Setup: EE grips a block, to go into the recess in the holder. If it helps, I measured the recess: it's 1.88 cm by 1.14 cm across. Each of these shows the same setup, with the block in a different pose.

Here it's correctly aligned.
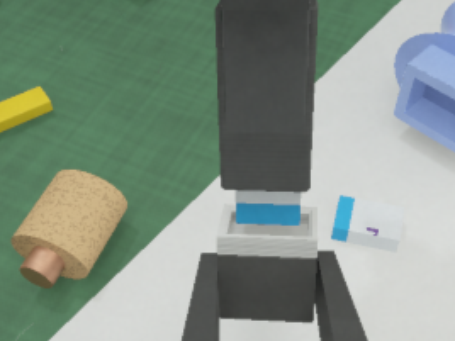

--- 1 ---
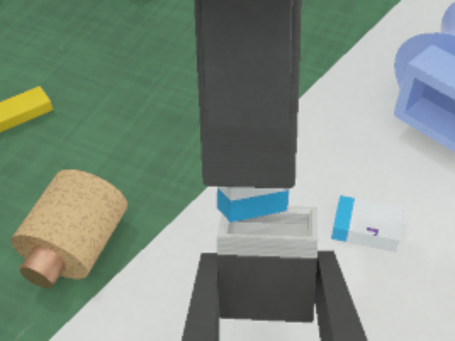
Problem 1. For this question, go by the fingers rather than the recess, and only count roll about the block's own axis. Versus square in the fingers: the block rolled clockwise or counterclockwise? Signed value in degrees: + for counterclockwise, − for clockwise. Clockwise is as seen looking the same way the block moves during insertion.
31
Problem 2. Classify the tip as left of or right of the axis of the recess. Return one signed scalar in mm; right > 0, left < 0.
-3.9
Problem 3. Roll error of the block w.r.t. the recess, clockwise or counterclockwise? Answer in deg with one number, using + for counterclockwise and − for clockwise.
31
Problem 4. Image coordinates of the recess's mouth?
[268, 221]
